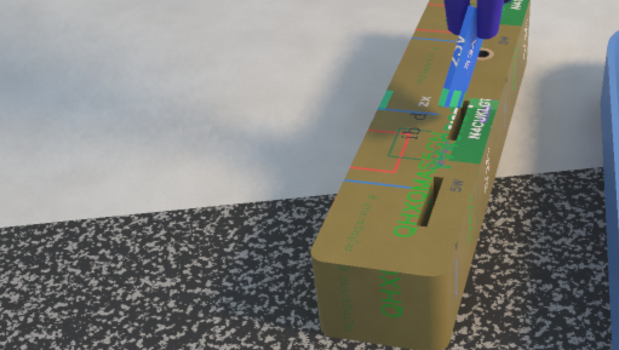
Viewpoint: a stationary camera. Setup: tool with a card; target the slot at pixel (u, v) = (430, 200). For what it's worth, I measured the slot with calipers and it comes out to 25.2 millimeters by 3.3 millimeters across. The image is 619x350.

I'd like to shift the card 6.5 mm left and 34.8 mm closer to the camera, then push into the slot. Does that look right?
Not yet. Swing the card's top 18° left and 28° closer to the camera, pivoting on its leading end. Twist it 8° counterclockwise, as seen from its top. Then make that move, and slide it straight in.
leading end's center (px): (450, 106)
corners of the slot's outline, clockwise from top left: (433, 176), (443, 177), (426, 226), (416, 225)
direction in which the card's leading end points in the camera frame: [-0.28, 0.93, 0.23]
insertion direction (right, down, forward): [0.05, 0.75, 0.65]
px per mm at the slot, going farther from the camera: 2.0
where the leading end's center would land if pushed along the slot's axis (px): (450, 137)
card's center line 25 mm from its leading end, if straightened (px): (450, 37)
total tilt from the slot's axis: 33°
